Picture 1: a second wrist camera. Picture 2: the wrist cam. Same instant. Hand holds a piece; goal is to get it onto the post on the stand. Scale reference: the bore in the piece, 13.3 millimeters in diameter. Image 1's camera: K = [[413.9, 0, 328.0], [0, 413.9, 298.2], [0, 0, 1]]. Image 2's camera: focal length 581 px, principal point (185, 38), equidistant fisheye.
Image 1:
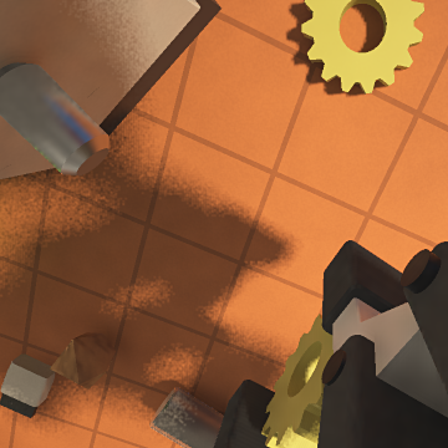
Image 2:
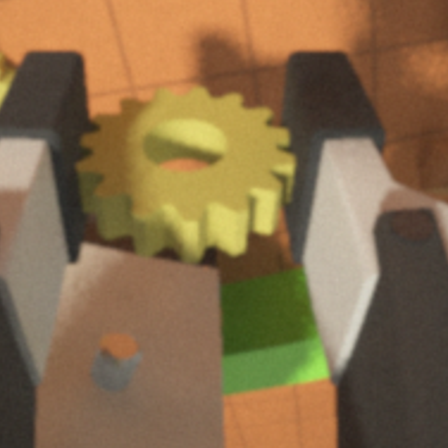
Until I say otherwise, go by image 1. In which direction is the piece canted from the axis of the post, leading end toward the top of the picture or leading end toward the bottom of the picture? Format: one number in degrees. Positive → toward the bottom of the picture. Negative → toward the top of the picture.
15

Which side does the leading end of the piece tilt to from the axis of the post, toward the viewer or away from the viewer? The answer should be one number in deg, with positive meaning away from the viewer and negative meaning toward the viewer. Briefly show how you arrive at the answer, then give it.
Leading end at (304, 368)
10 mm back along its center line: (342, 389)
If it were straight, that would be at (334, 398)
The difference has a component of 1.9 px toward the viewer
At about 2.17 px/mm, that's 1.9 / 2.17 = 0.9 mm
Its rear end leans asin(0.9 / 10) = 5° that way, so its leading end points away from the viewer
Final answer: 5

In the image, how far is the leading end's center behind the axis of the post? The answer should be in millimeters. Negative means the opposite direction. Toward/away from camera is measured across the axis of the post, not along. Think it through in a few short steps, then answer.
Image 1: leading end at (304, 368), post at (93, 162)
Image 2: leading end at (184, 184), post at (122, 345)
Let g be the gap along the axis, d the offset away from image 1's camera, and s the offset downward in image 1
s ≈ -0.3 mm
In image 1 it looks 52.9 mm out along the axis: 0.97 g + 0.25 d = 52.9
In image 2 it looks 27.8 mm out along the axis: 0.52 g + 0.83 d - 0.2 s = 27.8
Solving: g = 54.8 mm, d = -0.9 mm
Final answer: -0.9
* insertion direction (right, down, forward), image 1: [-0.64, -0.70, -0.30]
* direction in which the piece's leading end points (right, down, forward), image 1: [-0.83, -0.50, -0.25]
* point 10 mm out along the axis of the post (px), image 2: (131, 324)
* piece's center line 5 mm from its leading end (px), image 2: (184, 160)
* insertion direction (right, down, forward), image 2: [-0.27, 0.84, 0.47]
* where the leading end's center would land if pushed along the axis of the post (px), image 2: (119, 347)
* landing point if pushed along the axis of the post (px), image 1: (93, 160)

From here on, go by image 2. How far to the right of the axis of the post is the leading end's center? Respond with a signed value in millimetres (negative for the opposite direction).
-0.5
